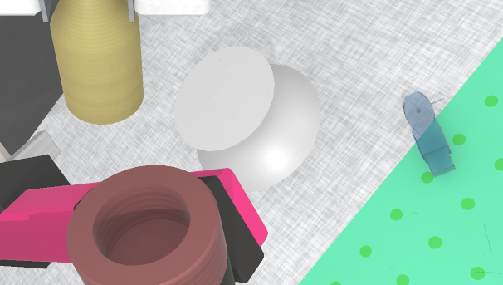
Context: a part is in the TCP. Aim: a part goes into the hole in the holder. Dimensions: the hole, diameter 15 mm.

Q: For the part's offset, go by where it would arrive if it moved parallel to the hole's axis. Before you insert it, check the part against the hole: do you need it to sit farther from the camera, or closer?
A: Closer
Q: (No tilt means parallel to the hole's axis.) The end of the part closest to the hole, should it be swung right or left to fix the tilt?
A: It should be swung right.
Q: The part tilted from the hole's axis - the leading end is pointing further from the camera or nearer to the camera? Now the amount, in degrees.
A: 7° further
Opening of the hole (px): [141, 222]
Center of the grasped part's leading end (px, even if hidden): [104, 97]
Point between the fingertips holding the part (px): [91, 2]
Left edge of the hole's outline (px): [93, 240]
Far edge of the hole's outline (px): [128, 187]
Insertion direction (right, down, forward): [0.17, 0.61, 0.77]
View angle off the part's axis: 44°
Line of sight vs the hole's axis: 39°
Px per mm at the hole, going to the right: 6.7
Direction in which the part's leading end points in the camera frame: [-0.01, 0.57, 0.82]
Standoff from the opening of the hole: 1 mm
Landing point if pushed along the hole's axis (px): [106, 102]
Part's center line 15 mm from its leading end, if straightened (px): [78, 26]
